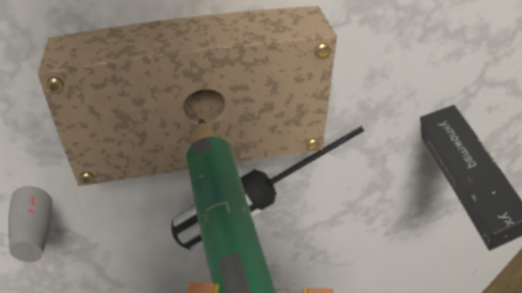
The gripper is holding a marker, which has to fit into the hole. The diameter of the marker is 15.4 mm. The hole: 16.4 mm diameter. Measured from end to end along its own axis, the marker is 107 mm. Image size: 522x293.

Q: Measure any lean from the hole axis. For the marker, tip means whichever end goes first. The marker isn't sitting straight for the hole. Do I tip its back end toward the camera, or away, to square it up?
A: Away
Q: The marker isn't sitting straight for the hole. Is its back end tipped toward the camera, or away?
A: Toward
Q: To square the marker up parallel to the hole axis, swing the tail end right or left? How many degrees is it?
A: 2.0 deg left
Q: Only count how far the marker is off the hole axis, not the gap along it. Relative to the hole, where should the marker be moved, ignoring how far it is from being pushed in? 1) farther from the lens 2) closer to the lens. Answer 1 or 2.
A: 1
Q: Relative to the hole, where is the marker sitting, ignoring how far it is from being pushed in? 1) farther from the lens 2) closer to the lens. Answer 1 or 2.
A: 2
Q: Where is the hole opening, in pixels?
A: (204, 107)
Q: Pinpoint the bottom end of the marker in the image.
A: (201, 120)
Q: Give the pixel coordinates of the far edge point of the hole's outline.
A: (207, 122)
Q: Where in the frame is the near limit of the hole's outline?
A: (202, 90)
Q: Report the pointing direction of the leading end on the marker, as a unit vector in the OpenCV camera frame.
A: [-0.33, -0.63, 0.70]
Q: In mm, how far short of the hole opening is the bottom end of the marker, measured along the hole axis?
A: 12.8 mm
